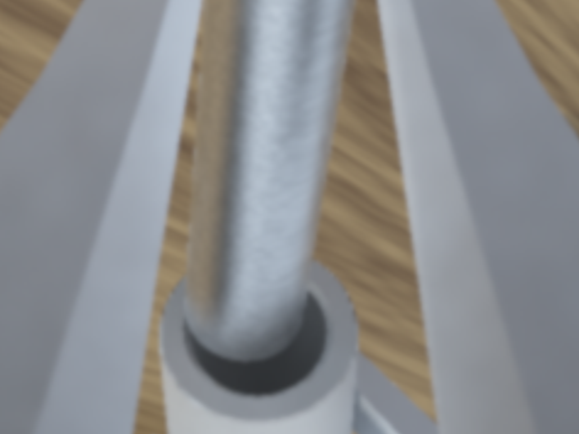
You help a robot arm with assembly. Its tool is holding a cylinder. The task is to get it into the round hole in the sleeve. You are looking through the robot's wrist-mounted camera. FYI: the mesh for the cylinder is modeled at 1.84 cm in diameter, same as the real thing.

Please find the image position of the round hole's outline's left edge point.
(190, 328)
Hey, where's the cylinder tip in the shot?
(244, 305)
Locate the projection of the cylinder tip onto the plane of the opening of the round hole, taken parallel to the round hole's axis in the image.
(244, 309)
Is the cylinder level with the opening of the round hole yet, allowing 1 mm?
yes
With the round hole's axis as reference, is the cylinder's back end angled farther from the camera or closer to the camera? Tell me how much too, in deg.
closer, 0.4°
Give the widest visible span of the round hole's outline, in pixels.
137 px
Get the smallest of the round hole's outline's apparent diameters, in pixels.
123 px
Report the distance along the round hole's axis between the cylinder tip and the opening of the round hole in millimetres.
1.0 mm
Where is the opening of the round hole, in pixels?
(258, 326)
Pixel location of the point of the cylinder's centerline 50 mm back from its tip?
(272, 63)
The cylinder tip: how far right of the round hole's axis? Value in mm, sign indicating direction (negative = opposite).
-2.2
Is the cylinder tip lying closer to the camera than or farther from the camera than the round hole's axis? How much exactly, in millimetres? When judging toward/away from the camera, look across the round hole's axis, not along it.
farther, 2.9 mm
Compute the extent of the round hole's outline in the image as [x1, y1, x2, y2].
[190, 267, 326, 391]
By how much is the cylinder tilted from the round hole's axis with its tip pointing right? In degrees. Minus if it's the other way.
-5.0
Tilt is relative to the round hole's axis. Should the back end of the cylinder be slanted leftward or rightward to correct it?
It should be slanted leftward.
